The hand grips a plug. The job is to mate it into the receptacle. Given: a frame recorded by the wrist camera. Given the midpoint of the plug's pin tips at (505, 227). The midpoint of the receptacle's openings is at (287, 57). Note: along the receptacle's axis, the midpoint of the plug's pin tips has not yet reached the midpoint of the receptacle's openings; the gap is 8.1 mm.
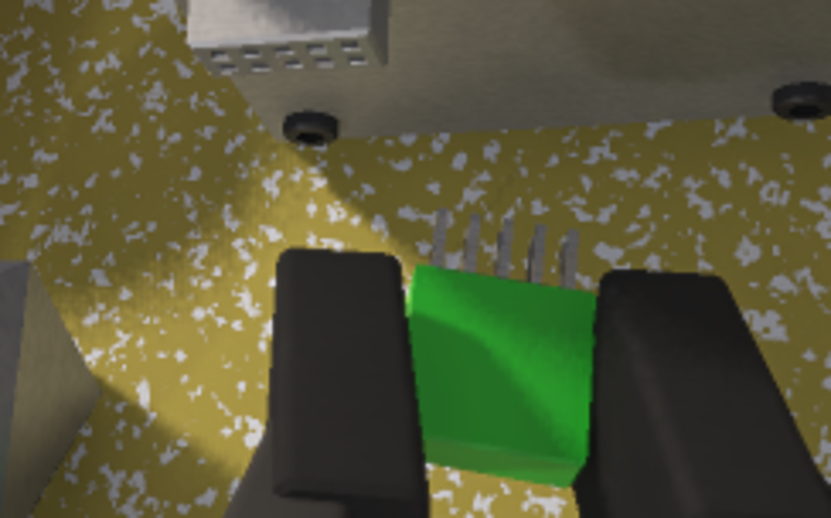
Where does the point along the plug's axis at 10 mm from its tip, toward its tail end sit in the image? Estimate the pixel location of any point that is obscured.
(494, 344)
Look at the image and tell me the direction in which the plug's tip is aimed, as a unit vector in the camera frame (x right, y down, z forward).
[0.20, -0.85, 0.49]
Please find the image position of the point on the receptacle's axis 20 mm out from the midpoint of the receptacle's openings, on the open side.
(275, 315)
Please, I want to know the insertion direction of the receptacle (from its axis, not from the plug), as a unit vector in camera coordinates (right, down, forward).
[0.08, -0.91, 0.40]
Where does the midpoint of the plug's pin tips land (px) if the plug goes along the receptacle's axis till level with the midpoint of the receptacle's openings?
(504, 133)
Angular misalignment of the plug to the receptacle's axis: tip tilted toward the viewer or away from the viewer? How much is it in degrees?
7.1 degrees away
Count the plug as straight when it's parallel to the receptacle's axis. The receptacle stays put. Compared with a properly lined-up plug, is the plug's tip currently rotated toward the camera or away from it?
The tip is rotated 7.1° away from the camera.
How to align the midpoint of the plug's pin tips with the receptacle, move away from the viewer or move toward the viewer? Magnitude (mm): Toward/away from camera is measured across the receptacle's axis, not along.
14.4 mm toward
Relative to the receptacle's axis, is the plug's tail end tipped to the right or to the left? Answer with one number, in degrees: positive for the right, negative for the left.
-5.6
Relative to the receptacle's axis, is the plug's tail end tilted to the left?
yes
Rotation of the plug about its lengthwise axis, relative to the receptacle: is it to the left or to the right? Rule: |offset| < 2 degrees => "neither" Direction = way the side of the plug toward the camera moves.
right
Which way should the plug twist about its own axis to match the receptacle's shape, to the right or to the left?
left
